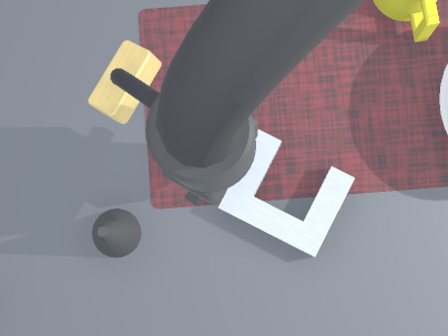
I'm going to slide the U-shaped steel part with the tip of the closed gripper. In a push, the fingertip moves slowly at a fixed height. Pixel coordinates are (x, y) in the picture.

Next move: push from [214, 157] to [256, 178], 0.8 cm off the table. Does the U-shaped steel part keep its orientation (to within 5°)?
Yes
